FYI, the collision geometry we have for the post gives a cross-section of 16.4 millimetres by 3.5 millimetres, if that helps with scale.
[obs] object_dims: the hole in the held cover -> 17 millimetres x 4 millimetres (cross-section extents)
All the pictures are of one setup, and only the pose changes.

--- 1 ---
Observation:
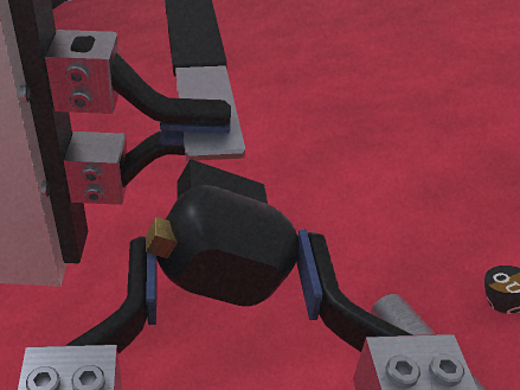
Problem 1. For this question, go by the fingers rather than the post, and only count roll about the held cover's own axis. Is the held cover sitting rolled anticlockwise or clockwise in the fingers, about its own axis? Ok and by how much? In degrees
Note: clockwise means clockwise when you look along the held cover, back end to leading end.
24.5° clockwise

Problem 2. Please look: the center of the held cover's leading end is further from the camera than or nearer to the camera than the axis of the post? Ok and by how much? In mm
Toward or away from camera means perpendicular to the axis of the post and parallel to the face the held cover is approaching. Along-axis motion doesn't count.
0.0 mm

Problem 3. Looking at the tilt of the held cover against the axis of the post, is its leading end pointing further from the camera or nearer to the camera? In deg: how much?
1.6° further
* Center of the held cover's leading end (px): [220, 183]
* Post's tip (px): [216, 157]

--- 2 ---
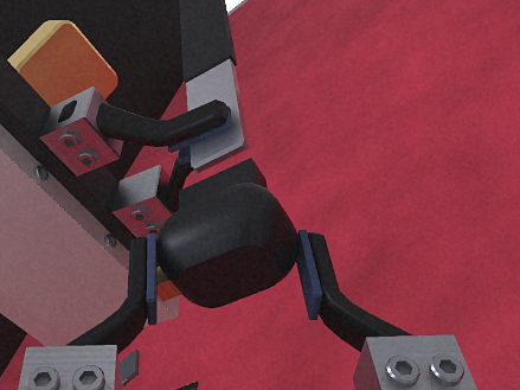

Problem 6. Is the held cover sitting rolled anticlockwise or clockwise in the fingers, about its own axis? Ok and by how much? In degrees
30.3° anticlockwise

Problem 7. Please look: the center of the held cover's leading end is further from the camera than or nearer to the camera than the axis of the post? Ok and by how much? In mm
2.4 mm further

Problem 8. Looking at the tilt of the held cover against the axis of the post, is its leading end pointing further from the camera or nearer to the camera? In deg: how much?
1.8° further
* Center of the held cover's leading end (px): [221, 185]
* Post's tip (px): [220, 159]

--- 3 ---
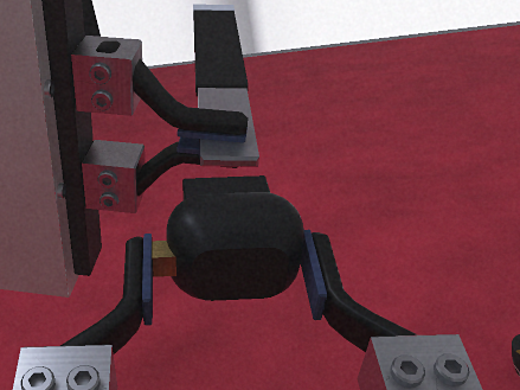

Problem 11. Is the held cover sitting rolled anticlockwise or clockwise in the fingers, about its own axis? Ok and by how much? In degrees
0.1° clockwise

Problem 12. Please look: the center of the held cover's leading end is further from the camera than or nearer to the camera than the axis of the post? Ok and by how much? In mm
1.0 mm further

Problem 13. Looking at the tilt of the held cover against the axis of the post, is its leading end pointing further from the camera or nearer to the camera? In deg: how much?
0.4° nearer
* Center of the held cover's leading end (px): [223, 190]
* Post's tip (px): [229, 163]

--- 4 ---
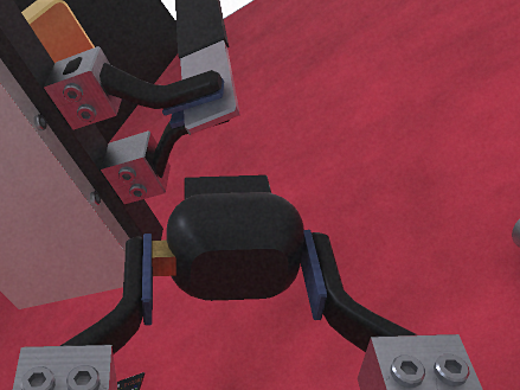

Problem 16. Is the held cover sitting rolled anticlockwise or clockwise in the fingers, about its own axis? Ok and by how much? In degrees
0.0°

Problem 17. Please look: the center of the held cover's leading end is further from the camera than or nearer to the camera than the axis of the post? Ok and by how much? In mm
3.7 mm further

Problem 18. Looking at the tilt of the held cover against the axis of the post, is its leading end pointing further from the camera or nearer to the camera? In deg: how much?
3.2° further
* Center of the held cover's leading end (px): [225, 189]
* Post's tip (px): [212, 122]

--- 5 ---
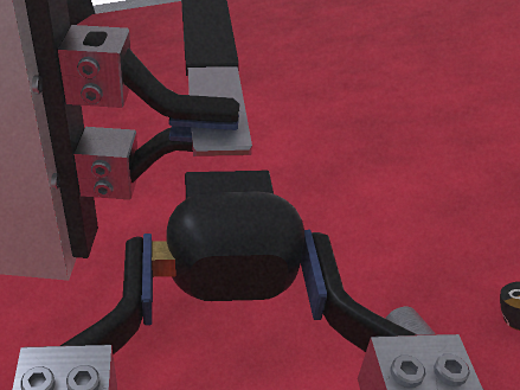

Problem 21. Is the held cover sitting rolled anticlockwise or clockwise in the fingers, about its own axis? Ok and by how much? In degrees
0.0°

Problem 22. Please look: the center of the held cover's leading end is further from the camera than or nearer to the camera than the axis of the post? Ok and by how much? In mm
0.0 mm

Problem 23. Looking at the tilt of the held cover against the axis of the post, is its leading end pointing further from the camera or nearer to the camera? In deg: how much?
0.0°
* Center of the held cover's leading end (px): [226, 183]
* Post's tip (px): [222, 153]

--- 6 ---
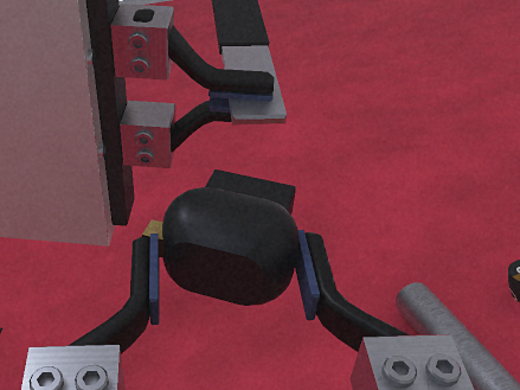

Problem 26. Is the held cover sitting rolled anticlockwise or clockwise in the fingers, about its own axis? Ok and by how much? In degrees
0.7° clockwise

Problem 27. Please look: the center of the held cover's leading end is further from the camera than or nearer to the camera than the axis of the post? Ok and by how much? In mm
2.0 mm nearer

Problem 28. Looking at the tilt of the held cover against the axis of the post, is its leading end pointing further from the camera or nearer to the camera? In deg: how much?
8.6° further
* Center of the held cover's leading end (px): [253, 190]
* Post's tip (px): [259, 121]

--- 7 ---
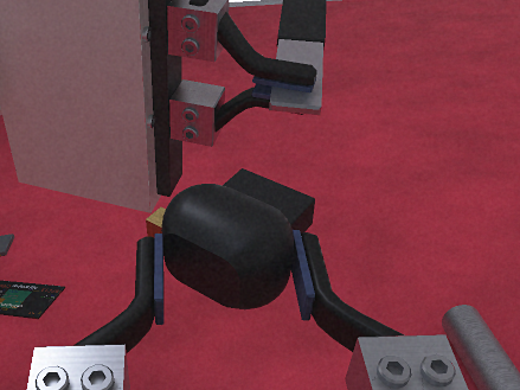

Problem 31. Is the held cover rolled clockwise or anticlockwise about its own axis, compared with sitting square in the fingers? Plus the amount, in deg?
2.5° anticlockwise

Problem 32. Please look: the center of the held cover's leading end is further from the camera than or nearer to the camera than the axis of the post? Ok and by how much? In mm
5.0 mm nearer

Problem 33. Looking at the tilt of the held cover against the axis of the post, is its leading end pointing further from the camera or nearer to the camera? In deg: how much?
1.2° further
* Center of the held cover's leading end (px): [276, 195]
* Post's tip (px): [294, 109]
